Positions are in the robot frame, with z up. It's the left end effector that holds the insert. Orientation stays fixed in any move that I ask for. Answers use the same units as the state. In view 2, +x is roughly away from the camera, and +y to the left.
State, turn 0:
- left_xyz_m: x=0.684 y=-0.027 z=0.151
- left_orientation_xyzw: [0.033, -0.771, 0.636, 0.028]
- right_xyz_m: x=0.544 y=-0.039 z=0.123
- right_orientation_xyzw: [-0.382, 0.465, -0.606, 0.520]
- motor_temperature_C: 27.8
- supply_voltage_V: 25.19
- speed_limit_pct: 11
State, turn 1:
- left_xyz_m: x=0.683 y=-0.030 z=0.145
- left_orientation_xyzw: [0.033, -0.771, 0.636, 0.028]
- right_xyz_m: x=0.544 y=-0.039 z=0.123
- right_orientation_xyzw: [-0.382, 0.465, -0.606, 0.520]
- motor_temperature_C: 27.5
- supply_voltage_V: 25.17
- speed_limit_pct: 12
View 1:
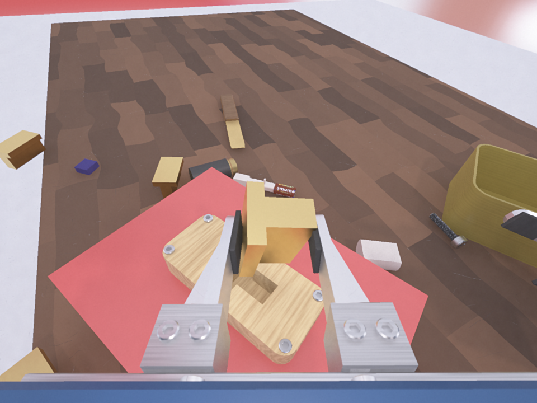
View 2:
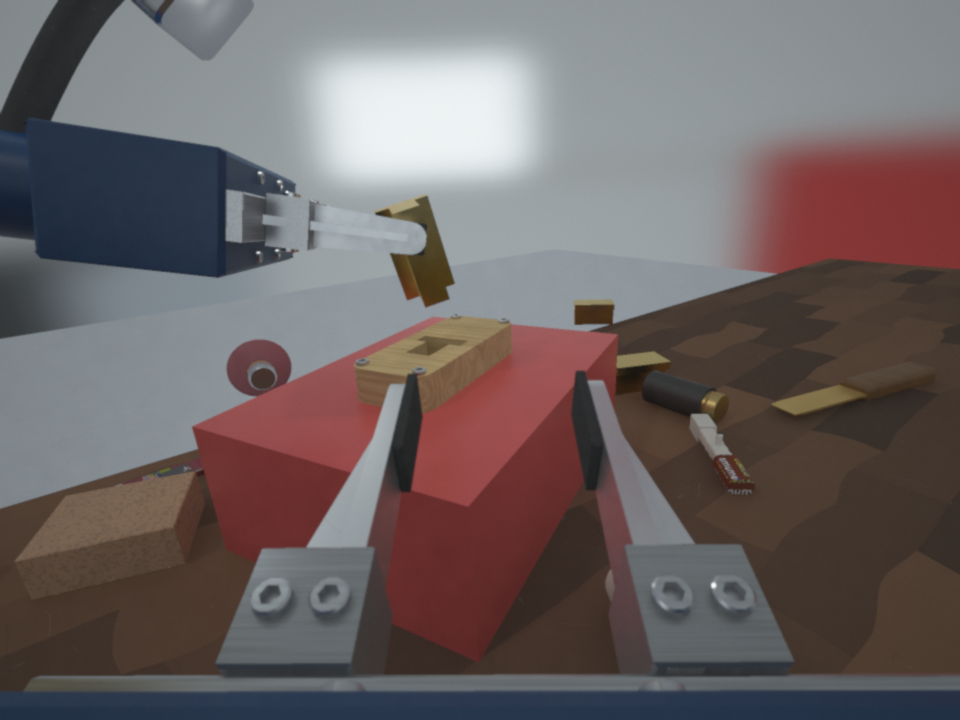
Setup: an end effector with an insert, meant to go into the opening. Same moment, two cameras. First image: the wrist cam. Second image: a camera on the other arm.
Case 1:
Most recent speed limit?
12%
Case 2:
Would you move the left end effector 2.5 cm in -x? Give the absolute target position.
x=0.658 y=-0.030 z=0.145
